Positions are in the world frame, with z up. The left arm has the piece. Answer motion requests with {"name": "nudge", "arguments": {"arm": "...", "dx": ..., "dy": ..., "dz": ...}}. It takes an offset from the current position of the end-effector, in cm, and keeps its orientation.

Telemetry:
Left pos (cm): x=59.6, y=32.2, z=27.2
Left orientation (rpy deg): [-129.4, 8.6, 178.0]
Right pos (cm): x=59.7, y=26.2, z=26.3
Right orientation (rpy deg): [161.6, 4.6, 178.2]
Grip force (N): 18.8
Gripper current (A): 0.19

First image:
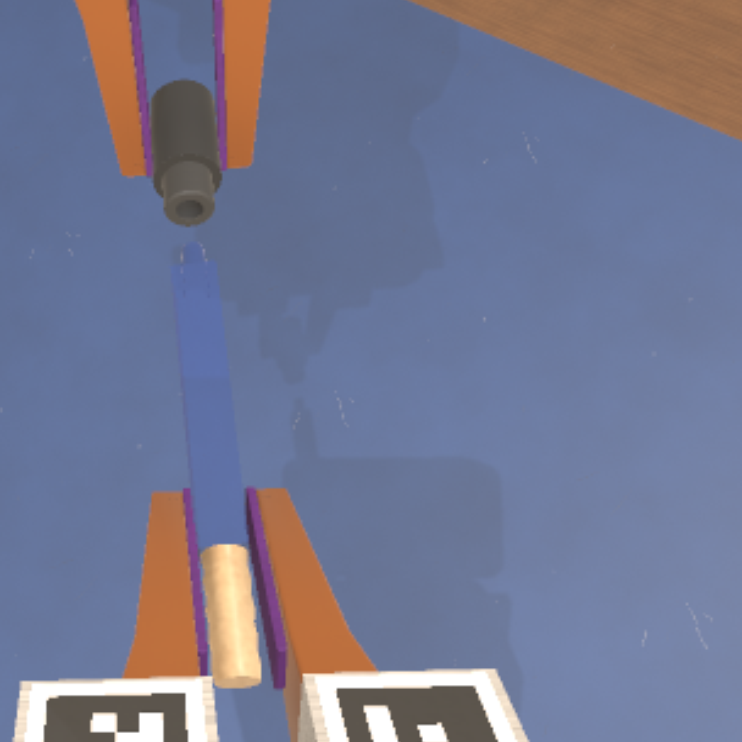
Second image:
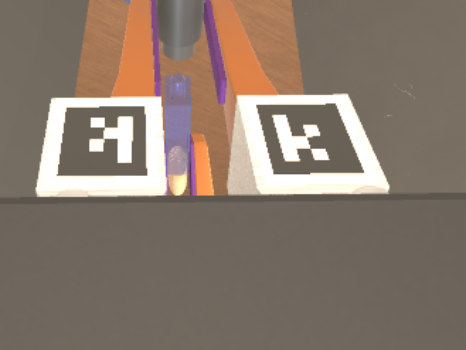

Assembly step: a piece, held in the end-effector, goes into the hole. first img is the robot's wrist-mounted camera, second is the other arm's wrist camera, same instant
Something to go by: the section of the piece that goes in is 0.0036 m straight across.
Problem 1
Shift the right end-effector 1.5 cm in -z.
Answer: {"name": "nudge", "arguments": {"arm": "right", "dx": 0.0, "dy": 0.0, "dz": -1.5}}
